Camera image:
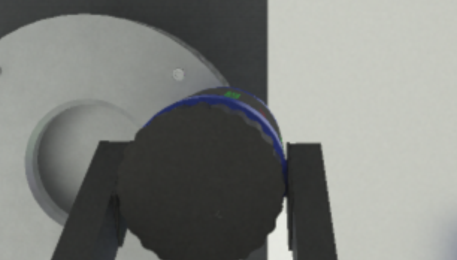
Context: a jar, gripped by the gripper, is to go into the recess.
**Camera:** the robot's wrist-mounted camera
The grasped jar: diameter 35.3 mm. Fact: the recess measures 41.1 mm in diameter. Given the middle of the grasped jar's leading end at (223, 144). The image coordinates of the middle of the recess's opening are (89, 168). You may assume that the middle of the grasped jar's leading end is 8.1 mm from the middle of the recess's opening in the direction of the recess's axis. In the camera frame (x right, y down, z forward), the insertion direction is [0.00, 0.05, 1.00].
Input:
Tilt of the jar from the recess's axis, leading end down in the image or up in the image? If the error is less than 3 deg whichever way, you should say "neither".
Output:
neither

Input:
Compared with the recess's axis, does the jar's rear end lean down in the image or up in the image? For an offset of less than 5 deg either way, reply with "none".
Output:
none

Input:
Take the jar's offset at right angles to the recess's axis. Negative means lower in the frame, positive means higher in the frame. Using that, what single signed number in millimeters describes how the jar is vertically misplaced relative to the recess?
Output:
+10 mm

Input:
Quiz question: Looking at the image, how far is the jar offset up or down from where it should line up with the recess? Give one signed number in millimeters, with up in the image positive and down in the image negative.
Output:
+10 mm
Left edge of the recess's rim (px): (30, 165)
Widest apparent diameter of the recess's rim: 127 px
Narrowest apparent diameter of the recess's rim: 118 px
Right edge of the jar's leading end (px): (275, 144)
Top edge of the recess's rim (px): (88, 105)
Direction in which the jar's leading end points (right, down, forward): [0.01, 0.08, 1.00]
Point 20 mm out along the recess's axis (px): (73, 180)
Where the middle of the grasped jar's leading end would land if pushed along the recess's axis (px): (225, 140)
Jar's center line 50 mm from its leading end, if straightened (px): (210, 176)
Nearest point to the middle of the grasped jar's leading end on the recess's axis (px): (83, 172)
